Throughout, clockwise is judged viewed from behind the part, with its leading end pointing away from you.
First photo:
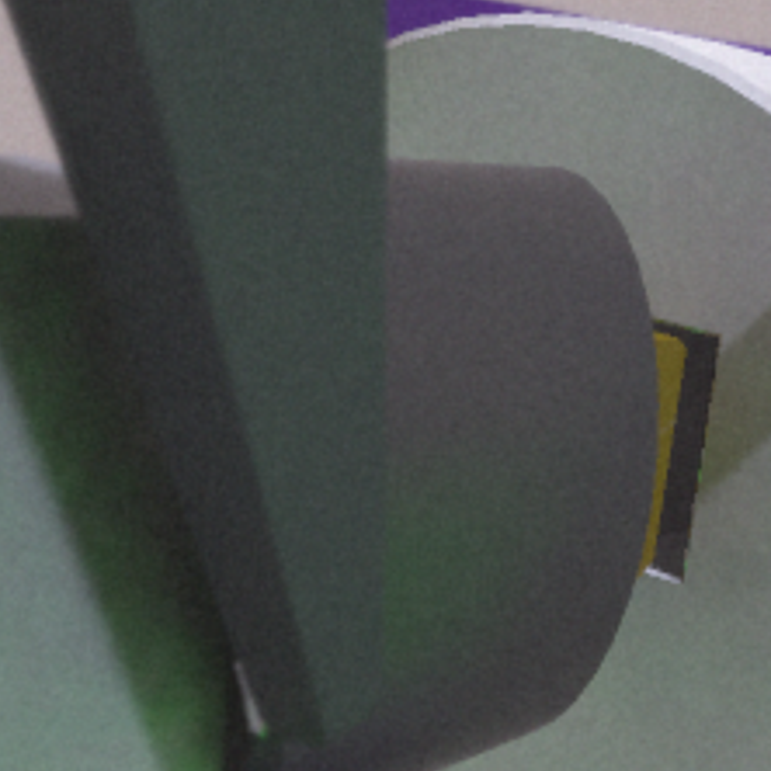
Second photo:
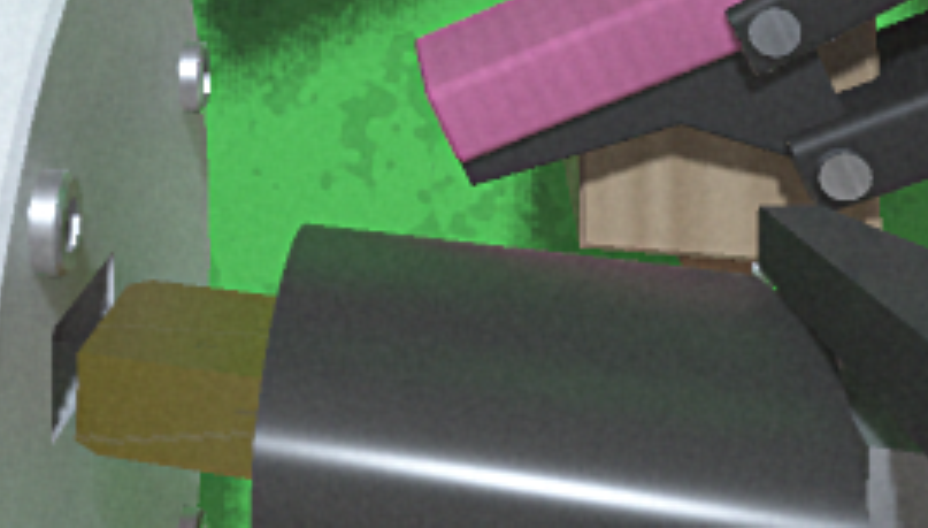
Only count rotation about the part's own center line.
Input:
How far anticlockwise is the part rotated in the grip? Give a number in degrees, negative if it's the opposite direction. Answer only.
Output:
-3
